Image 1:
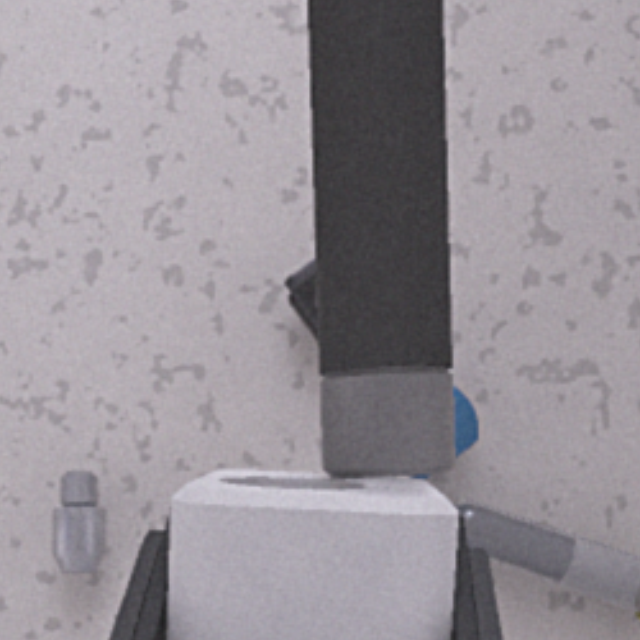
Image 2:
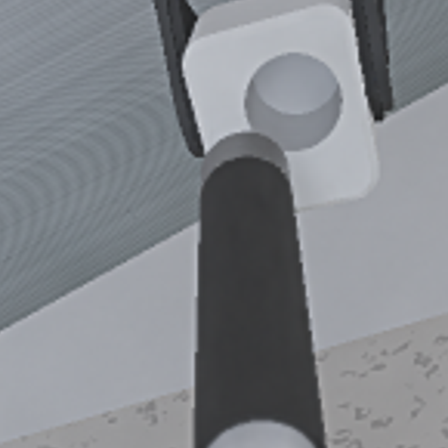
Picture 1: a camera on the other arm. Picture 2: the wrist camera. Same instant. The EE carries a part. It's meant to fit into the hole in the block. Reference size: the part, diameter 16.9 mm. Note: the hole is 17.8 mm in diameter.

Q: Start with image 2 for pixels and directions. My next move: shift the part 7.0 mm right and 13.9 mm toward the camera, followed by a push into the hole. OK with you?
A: No. Swing the part's back end 5° left, pivoting on its leading end. Then make that move, and push it straight in.
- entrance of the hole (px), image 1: [292, 482]
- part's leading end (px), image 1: [388, 474]
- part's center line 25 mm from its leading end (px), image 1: [382, 278]
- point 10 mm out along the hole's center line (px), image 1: [296, 398]
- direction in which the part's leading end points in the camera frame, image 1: [0.04, 1.00, 0.05]
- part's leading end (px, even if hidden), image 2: [244, 173]
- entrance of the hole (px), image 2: [293, 103]
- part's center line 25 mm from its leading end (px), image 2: [247, 230]
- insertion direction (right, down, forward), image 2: [0.12, -0.61, 0.79]
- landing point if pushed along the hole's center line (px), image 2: [245, 172]
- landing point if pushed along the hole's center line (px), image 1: [387, 481]

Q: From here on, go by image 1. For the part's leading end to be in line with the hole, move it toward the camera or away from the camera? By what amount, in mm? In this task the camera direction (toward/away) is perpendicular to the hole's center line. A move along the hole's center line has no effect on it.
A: 10.4 mm toward

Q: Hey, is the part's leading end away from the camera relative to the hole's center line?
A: yes

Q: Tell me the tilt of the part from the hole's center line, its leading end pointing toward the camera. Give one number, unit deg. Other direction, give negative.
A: 2

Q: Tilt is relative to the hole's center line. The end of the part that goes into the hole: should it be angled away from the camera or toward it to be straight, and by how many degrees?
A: Away from the camera, 2°
